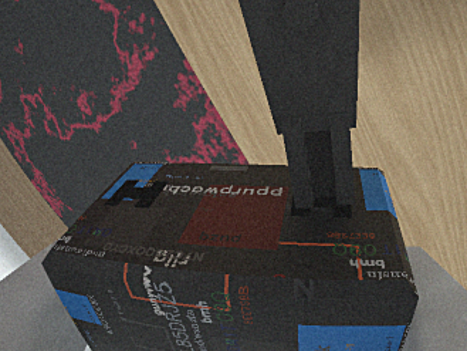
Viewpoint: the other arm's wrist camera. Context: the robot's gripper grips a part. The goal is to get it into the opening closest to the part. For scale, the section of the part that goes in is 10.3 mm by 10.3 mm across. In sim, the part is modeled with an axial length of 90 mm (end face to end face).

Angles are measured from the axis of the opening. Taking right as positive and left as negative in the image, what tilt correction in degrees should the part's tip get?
-7°

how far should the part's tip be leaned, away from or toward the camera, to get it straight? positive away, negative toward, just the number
-6°

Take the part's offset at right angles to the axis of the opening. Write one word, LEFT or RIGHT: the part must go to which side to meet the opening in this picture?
LEFT

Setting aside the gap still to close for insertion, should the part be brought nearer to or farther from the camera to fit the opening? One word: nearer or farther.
nearer

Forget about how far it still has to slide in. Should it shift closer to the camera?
Yes
